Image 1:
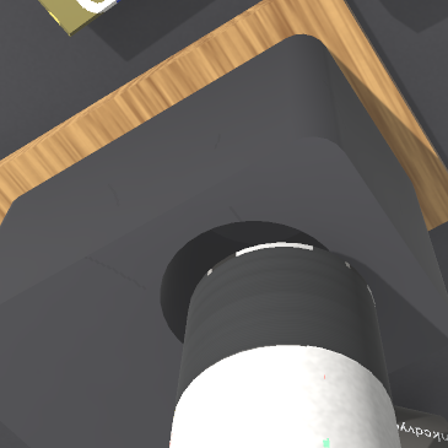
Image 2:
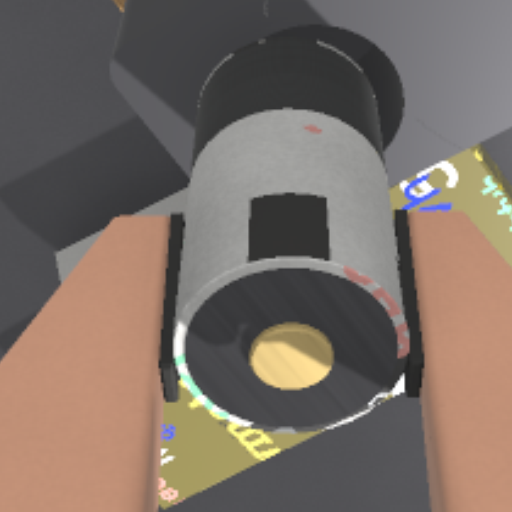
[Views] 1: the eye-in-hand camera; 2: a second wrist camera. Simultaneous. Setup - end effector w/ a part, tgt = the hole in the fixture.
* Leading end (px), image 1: (282, 317)
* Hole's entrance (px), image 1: (254, 299)
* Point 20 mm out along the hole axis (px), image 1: (251, 406)
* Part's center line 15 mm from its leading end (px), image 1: (283, 398)
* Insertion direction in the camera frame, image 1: [-0.03, -0.48, 0.88]
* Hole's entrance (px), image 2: (313, 106)
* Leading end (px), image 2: (287, 115)
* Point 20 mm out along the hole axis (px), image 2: (317, 183)
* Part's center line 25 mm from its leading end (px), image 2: (289, 217)
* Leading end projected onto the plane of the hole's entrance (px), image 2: (287, 103)
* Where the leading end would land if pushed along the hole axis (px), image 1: (281, 302)
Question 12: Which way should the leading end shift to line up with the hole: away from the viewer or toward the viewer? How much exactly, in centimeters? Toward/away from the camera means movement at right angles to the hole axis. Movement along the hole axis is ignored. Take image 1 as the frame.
0.05 cm toward
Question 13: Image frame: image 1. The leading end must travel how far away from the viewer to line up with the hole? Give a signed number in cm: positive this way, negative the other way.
-0.05
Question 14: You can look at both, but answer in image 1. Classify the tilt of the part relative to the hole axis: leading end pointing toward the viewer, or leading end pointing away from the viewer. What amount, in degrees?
0°
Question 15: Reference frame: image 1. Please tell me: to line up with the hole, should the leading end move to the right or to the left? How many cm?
0.39 cm left
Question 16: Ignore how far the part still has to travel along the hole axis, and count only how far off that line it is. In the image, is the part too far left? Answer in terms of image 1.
No
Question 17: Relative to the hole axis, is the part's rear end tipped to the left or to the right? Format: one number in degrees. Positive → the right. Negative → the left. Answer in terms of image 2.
0
